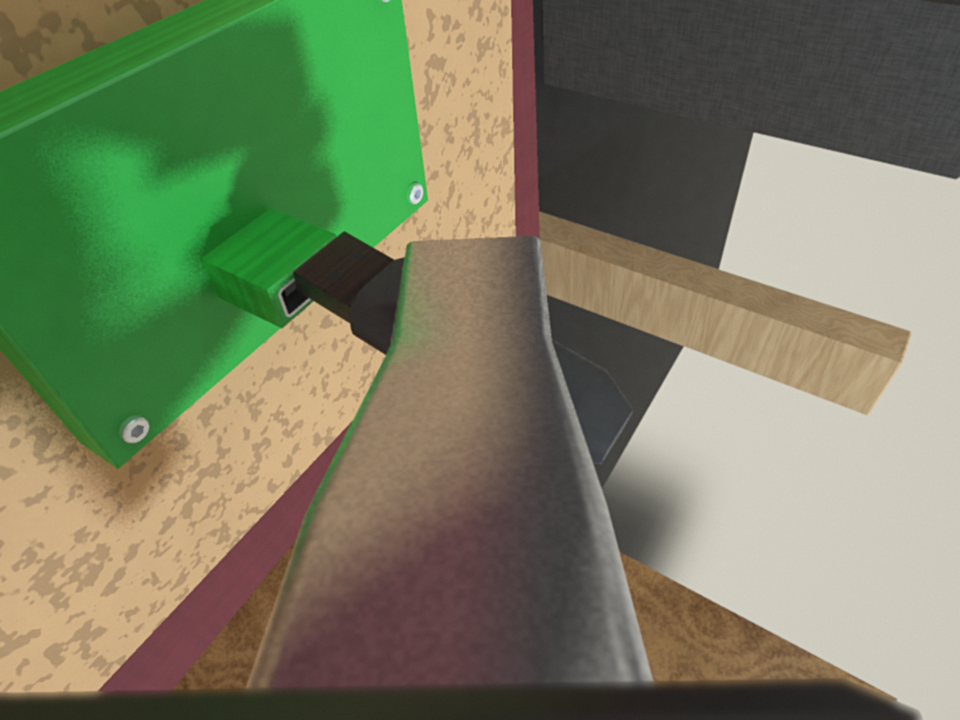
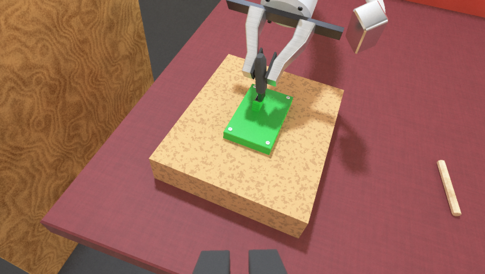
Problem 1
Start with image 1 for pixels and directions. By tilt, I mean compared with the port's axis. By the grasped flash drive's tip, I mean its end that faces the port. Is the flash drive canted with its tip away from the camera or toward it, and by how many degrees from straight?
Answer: Tip toward the camera, 8°

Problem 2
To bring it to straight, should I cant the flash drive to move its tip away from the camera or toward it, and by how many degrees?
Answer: Tip away from the camera, 8°

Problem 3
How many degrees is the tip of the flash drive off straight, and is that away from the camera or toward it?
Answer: 8°, toward the camera

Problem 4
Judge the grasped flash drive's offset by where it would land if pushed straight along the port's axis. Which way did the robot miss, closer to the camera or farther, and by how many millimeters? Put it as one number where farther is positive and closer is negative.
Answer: -1.9 mm

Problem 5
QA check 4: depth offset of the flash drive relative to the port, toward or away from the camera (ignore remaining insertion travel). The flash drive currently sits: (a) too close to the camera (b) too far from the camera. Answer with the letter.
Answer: a

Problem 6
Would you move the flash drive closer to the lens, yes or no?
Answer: No

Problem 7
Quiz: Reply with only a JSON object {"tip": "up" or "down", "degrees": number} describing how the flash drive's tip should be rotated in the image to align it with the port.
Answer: {"tip": "down", "degrees": 7}

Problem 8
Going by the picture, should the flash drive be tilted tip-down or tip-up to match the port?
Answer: tip-down

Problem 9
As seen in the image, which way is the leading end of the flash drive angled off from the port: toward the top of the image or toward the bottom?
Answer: top

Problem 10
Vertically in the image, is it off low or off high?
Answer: High
